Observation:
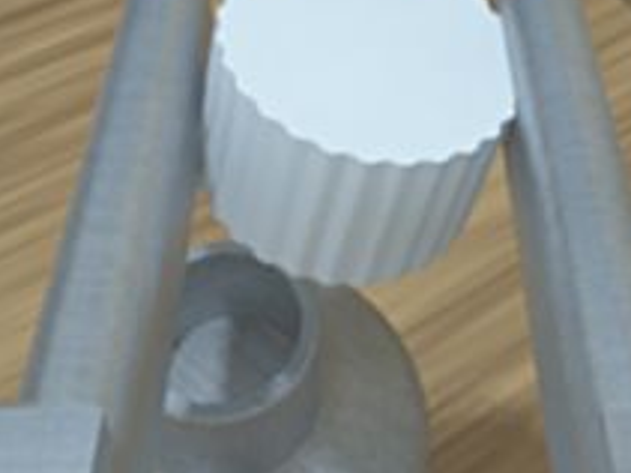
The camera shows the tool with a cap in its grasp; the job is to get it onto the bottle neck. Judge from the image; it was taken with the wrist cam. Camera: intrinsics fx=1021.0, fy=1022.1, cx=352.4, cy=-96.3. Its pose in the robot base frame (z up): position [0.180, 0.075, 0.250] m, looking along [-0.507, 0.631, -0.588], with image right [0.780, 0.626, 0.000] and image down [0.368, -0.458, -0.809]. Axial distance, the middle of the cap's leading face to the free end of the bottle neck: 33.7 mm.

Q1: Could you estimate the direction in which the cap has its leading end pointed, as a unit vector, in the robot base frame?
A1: [-0.15, -0.13, -0.98]
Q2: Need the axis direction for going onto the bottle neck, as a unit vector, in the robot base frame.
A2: [0.00, 0.00, -1.00]
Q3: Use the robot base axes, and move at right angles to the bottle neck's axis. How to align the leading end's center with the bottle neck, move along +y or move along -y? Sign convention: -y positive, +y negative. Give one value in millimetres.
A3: 11.1
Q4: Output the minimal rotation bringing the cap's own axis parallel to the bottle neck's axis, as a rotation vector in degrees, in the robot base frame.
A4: [8, -9, 0]
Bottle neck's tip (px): [220, 323]
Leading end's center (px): [336, 160]
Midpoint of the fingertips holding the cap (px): [352, 25]
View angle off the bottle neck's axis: 32 deg
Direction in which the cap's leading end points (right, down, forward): [-0.20, 0.80, 0.57]
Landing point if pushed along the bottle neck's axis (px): [338, 317]
